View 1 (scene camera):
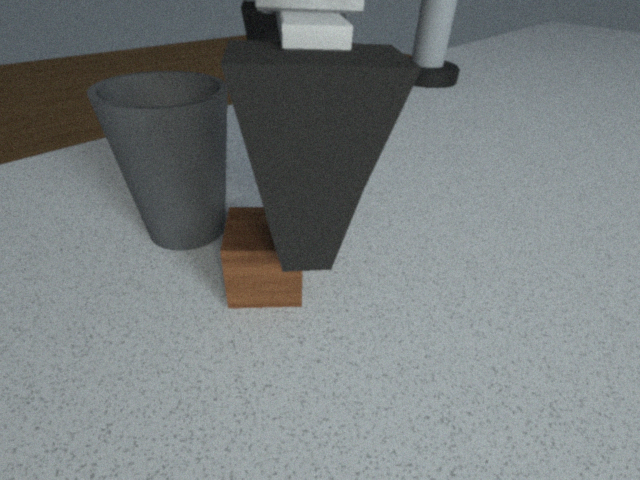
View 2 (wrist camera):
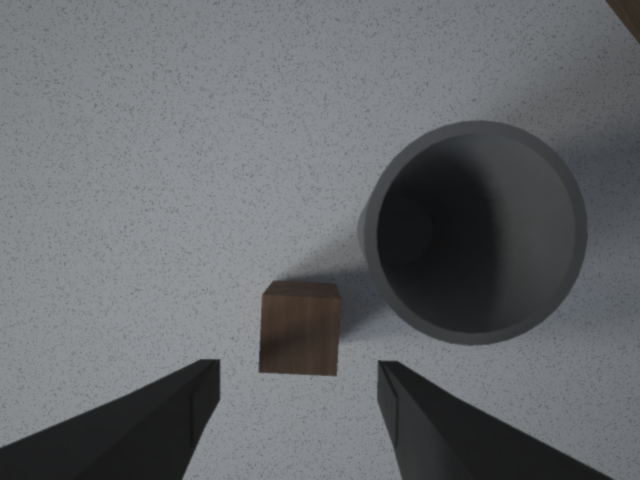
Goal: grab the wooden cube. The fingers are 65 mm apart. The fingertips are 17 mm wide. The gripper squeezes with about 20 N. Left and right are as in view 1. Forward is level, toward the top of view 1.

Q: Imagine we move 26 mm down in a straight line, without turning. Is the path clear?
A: Yes.
